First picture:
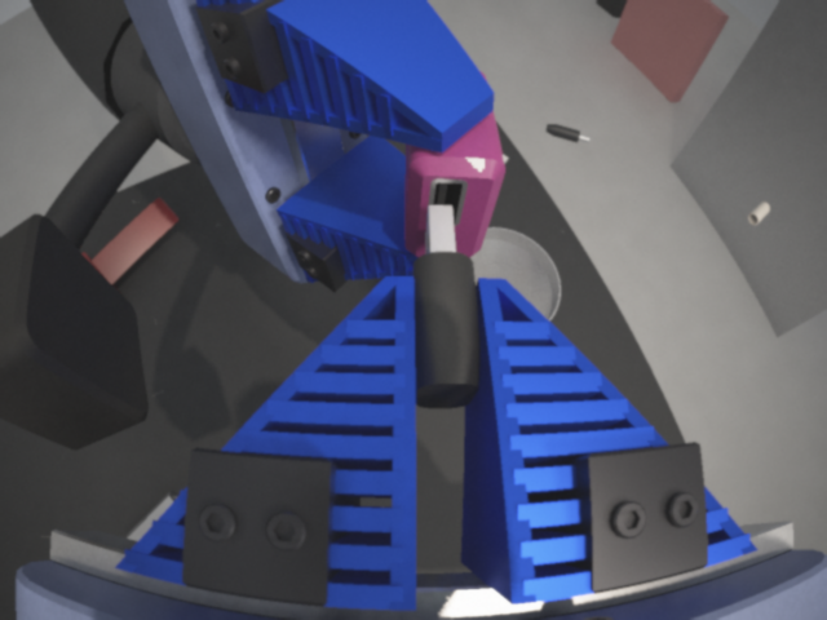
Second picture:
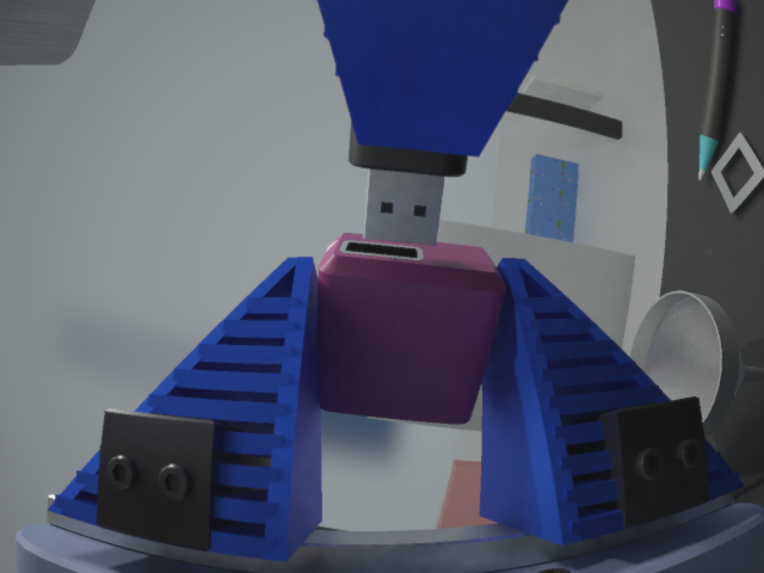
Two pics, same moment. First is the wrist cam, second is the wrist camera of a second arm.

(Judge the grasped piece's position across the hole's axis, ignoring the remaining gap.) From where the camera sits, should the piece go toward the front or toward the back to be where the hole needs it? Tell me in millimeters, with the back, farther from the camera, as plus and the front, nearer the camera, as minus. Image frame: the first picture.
-2.6 mm
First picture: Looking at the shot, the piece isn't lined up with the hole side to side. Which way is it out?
Left
